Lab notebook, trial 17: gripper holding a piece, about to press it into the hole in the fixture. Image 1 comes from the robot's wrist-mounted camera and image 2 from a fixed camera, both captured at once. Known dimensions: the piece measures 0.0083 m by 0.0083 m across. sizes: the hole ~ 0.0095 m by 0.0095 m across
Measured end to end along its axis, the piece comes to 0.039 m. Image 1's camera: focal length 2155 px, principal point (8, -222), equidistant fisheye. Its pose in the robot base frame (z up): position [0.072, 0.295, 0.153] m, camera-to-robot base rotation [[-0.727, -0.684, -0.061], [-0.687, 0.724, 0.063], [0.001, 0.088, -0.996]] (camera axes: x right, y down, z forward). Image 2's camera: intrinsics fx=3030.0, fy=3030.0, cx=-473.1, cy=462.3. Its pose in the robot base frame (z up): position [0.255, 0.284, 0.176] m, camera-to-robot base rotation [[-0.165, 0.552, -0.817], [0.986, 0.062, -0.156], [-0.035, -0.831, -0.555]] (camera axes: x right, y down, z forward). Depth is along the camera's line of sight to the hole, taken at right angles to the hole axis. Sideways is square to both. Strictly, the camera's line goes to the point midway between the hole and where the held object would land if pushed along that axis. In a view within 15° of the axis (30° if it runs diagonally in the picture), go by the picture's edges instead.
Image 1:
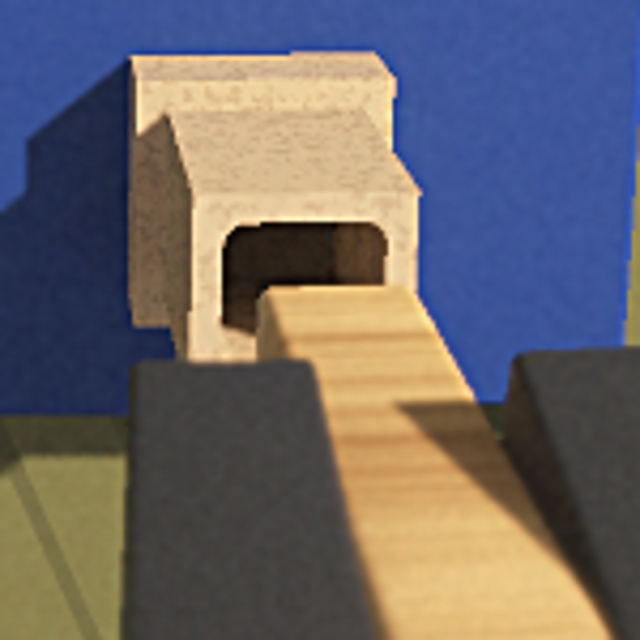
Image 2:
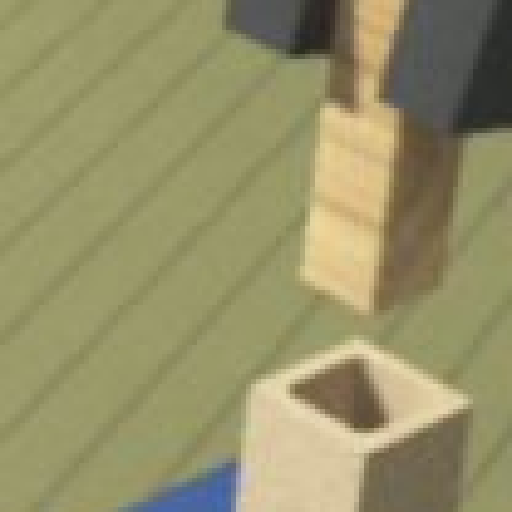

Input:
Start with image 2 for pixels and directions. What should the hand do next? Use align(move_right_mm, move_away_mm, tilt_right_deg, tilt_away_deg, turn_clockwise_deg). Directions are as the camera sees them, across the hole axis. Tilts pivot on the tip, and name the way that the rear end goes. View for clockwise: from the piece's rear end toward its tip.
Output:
align(0.4, 0.3, 0, 0, 0)
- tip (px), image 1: (335, 360)
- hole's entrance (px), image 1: (303, 300)
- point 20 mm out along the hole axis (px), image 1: (358, 433)
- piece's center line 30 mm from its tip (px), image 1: (445, 627)
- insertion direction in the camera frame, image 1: [0.00, -0.09, 1.00]
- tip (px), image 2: (371, 280)
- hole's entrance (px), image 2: (361, 394)
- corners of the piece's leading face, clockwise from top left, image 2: (298, 275), (369, 245), (446, 285), (374, 317)
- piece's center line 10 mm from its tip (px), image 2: (387, 172)
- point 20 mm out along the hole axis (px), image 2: (390, 184)
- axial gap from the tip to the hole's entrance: 0.011 m
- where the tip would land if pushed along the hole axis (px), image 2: (356, 395)
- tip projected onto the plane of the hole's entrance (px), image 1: (306, 293)
